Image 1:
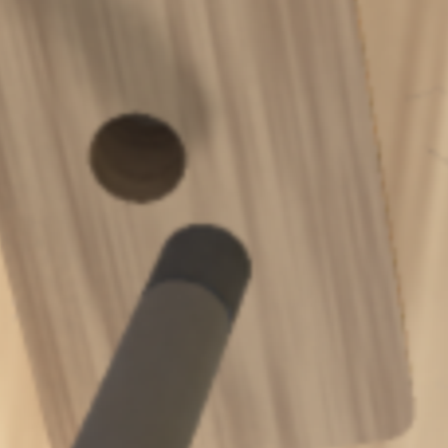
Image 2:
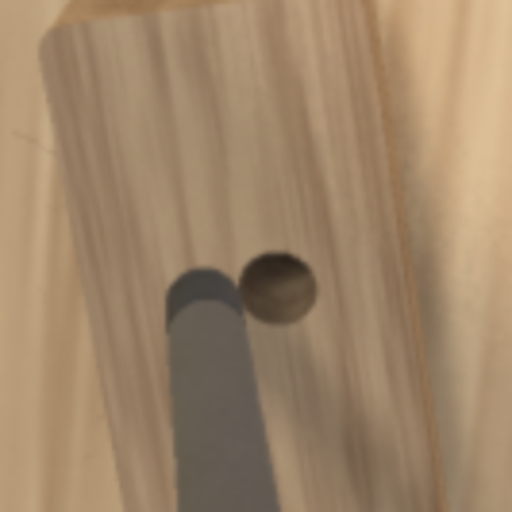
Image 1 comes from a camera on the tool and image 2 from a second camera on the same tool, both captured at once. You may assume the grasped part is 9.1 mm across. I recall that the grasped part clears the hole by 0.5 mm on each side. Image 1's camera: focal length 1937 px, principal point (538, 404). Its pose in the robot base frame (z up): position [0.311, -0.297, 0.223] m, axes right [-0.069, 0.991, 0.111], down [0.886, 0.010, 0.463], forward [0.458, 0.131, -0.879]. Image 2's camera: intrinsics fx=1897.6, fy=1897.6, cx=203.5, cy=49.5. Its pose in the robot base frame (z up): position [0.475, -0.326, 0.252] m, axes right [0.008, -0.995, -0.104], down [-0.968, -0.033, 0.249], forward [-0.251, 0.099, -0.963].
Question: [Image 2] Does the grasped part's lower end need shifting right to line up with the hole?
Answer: yes

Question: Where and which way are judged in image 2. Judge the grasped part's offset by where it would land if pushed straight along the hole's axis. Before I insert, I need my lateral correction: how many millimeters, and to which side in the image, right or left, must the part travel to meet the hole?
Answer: 9 mm, right

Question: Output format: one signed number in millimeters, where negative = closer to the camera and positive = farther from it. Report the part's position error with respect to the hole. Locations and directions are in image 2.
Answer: -3

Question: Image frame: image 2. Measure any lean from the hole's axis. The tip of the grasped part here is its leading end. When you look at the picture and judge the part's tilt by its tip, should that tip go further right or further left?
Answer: The tip should go further right.

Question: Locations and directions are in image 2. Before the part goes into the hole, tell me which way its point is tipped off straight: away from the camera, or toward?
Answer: Away

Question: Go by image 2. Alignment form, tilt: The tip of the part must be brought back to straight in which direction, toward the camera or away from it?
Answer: The tip must be brought back 5.4° toward the camera.
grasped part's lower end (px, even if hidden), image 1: (207, 260)
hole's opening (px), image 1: (137, 158)
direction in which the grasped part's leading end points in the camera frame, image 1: [0.04, -0.52, 0.86]
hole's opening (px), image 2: (277, 288)
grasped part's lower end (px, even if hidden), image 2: (202, 301)
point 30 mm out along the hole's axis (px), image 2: (259, 388)
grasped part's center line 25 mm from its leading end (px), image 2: (212, 376)
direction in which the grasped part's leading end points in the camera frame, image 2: [-0.04, -0.19, 0.98]
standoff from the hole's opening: 16 mm
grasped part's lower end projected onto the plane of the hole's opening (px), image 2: (216, 253)
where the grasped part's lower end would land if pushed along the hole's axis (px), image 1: (213, 199)

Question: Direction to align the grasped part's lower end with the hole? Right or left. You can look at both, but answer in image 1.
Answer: left

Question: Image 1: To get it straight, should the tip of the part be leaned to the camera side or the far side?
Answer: Lean it 5.1° to the far side.

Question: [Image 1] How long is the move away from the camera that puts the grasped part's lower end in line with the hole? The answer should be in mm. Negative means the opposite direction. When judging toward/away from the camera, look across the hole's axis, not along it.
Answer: -3

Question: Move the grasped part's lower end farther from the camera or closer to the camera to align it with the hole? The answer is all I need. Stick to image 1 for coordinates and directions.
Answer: closer
